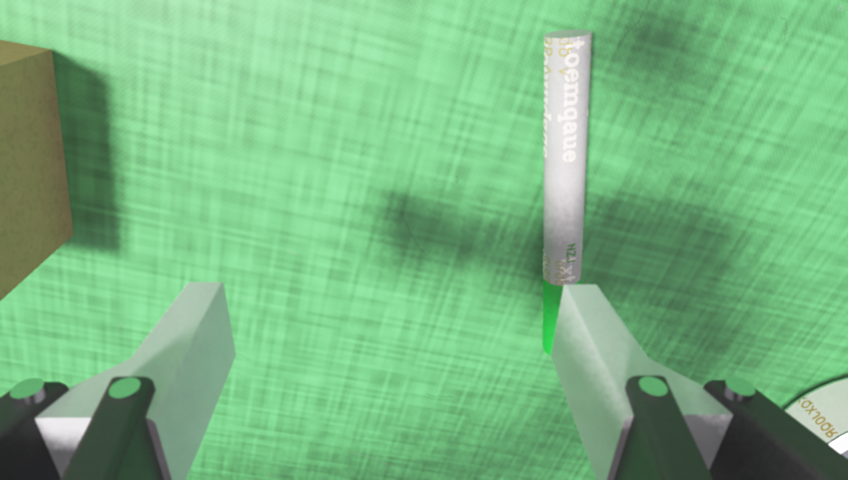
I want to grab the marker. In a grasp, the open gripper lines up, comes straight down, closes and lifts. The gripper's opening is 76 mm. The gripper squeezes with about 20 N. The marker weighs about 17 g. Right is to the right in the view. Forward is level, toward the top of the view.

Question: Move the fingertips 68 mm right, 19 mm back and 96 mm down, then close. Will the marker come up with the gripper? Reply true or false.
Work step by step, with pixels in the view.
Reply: Open fingertips: (471, 208) and (654, 211)
Their height above the table: 7 mm
Way in: clear.
The fingers overlap it by 9 mm from their tips.
Width at the pads: 18 mm
Once gripped, the pads press on it head-on.
Weight: about 17 g
Center of mass: (563, 214), 2 mm horizontally from the middle of where it's gripped
The pads can hold that.
Answer: true

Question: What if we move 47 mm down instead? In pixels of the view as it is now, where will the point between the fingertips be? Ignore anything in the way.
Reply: (397, 227)

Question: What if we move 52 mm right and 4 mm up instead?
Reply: (622, 327)

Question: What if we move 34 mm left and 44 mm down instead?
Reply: (284, 234)

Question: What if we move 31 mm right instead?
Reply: (529, 318)

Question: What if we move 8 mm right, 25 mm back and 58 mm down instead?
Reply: (420, 274)

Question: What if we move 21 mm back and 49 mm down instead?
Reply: (398, 281)
